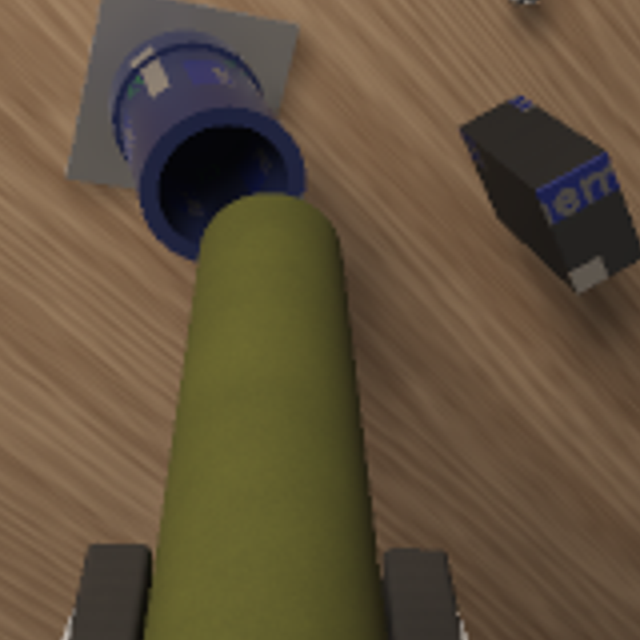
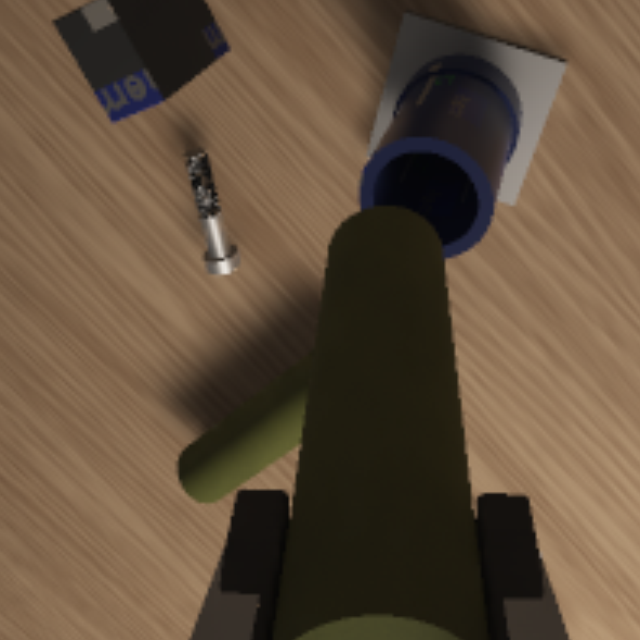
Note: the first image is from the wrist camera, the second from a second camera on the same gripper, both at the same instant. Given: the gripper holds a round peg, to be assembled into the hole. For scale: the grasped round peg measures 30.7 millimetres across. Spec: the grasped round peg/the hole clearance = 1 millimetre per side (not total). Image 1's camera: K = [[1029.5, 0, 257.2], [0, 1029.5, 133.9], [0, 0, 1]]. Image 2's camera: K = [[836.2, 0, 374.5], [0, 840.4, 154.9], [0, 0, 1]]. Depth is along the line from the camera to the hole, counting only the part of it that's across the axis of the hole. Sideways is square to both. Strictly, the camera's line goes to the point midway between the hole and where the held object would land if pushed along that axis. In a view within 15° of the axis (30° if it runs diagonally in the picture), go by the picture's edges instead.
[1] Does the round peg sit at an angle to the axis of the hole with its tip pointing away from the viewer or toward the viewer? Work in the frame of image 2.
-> Away

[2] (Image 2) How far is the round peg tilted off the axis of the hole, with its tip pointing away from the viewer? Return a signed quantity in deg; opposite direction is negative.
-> 7

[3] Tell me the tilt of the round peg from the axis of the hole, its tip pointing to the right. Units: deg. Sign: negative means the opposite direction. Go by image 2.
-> -11

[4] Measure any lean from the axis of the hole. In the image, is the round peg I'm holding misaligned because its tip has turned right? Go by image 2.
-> No

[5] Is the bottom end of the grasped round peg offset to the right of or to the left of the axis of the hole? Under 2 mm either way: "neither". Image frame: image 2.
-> Left

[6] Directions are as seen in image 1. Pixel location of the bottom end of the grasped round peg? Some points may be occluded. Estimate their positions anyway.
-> (270, 257)

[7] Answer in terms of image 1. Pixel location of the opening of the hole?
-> (224, 187)

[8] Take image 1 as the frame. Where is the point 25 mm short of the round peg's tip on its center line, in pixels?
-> (269, 322)

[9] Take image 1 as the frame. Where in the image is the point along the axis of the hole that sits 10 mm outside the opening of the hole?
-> (231, 203)

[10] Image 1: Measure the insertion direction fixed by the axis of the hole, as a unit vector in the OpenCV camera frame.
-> [-0.21, -0.33, 0.92]

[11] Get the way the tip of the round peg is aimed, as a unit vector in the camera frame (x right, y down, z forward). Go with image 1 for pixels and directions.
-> [0.02, -0.38, 0.92]

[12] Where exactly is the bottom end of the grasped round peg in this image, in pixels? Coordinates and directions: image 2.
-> (385, 257)

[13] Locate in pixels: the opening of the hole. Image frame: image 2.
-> (424, 200)

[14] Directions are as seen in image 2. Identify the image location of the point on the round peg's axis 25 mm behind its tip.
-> (384, 310)

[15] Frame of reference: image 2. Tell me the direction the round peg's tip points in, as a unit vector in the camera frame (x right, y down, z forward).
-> [0.02, -0.38, 0.92]

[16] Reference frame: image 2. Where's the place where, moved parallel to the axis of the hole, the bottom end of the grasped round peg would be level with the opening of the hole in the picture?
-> (413, 194)

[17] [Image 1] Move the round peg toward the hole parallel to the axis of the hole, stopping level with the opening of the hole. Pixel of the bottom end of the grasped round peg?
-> (237, 193)

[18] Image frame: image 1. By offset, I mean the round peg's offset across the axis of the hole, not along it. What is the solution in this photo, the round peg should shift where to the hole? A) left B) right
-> A

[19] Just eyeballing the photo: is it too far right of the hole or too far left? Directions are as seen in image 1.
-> It's too far right.
